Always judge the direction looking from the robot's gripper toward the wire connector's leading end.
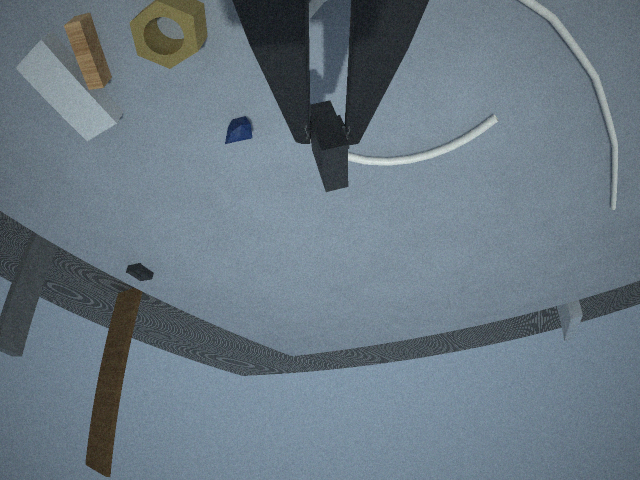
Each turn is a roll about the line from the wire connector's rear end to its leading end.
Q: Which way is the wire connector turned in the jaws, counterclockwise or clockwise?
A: counterclockwise

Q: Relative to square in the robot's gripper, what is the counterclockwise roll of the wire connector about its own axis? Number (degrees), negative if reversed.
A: 16
